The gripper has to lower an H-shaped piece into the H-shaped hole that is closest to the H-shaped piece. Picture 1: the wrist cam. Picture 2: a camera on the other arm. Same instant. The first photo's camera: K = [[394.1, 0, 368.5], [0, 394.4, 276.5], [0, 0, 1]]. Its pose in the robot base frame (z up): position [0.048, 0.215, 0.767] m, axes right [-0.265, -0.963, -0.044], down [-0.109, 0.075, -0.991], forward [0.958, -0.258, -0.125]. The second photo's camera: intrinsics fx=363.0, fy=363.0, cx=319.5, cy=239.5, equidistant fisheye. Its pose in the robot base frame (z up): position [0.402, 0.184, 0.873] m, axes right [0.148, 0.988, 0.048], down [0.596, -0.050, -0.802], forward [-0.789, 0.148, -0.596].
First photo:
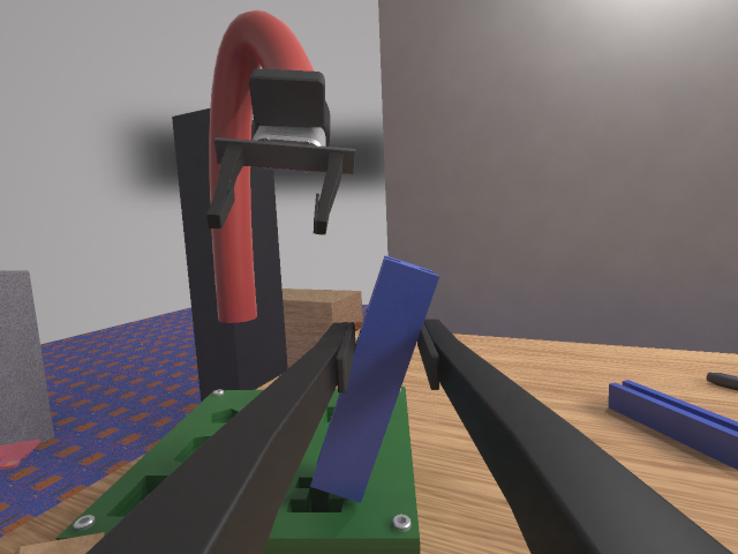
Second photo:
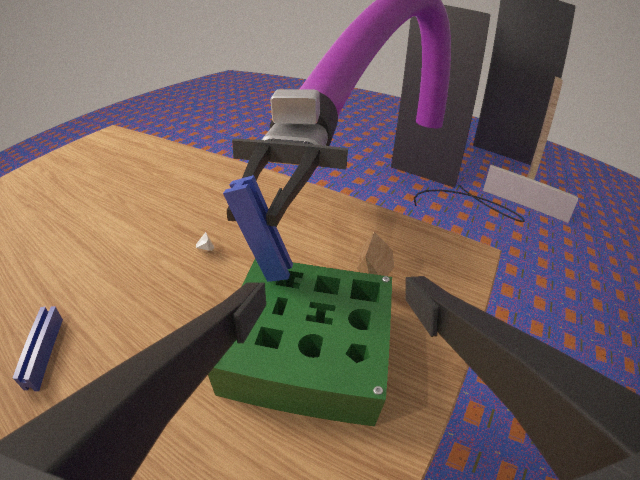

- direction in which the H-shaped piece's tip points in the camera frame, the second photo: [0.30, 0.79, 0.54]

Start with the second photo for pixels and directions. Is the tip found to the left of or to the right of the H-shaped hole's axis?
left
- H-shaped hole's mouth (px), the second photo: (289, 278)
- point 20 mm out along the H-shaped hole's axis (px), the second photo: (289, 260)

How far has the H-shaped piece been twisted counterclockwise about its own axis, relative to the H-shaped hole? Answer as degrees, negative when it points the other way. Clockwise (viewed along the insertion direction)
1
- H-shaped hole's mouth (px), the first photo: (318, 493)
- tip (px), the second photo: (280, 272)
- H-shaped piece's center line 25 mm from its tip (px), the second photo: (268, 248)
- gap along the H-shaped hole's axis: 6 mm
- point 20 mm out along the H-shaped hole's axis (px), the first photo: (315, 442)

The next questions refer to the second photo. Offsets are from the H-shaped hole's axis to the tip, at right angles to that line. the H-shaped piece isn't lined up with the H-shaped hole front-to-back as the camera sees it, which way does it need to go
forward, toward the camera

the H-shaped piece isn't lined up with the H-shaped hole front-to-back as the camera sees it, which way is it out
back, away from the camera

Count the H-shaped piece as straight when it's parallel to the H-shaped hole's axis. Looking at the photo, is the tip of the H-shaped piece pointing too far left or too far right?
It's pointing too far right.

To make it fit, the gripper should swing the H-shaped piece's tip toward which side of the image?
Left
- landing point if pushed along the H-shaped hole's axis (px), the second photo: (280, 277)
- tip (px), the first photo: (338, 478)

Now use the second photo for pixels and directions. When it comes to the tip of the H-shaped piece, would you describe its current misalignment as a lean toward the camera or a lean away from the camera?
Toward

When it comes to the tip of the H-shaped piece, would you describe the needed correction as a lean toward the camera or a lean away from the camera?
Away
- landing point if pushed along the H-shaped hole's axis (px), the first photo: (339, 492)
